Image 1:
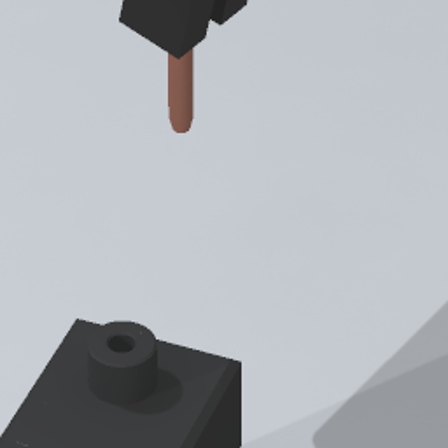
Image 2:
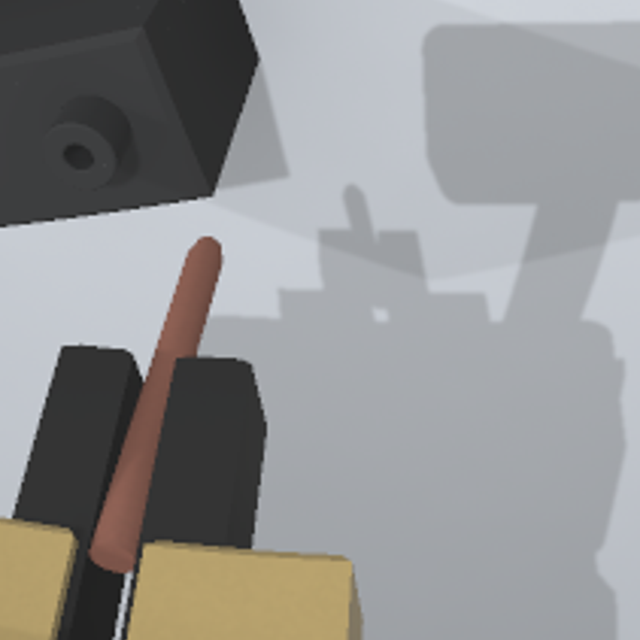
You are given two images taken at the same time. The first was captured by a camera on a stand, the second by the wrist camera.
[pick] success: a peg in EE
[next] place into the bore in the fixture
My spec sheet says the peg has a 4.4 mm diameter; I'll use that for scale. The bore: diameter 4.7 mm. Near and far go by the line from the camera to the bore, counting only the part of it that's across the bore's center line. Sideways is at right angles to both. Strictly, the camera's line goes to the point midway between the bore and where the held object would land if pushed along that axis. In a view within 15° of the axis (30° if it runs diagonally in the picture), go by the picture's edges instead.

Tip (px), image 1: [181, 127]
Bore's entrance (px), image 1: [121, 342]
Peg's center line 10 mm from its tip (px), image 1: [180, 81]
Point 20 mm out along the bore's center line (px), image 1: [119, 252]
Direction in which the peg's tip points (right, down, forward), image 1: [0.03, 0.81, 0.58]
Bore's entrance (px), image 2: [78, 158]
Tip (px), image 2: [209, 246]
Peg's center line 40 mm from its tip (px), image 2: [131, 497]
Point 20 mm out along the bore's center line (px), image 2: [35, 236]
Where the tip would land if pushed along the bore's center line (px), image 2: [245, 131]
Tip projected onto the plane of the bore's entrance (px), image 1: [182, 249]

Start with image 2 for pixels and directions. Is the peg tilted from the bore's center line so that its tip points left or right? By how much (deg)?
0°

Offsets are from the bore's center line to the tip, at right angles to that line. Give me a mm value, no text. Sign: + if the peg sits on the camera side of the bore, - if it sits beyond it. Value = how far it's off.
17.6
